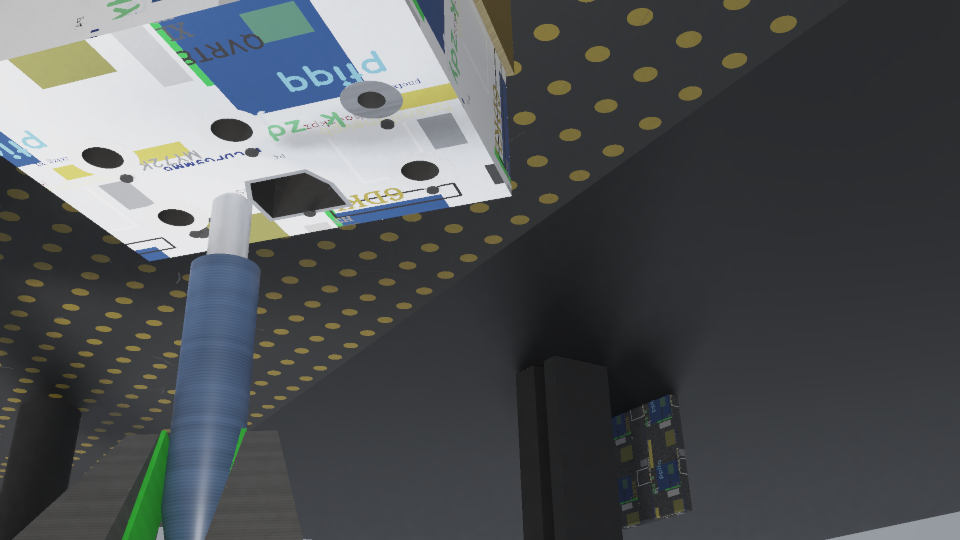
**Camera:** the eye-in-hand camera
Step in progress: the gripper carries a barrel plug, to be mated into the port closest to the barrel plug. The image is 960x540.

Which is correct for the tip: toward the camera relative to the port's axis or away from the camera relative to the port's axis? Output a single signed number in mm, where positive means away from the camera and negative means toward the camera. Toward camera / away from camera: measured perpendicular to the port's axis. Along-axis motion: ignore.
3.9
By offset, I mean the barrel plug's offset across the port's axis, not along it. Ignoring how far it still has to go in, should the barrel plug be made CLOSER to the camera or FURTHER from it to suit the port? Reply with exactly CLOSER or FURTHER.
CLOSER
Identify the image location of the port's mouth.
(231,130)
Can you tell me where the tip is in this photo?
(233,199)
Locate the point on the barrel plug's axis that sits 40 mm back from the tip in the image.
(203,481)
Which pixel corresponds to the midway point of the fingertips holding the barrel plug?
(209,448)
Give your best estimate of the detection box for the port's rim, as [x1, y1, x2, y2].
[210, 117, 252, 141]
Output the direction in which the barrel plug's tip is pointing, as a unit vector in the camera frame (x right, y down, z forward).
[-0.03, -0.89, 0.45]
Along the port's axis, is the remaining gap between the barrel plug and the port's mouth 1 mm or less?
no
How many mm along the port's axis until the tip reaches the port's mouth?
9.0 mm
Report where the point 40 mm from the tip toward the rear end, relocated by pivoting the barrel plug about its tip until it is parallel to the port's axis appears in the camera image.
(203,481)
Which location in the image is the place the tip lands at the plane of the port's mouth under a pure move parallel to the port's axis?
(238,146)
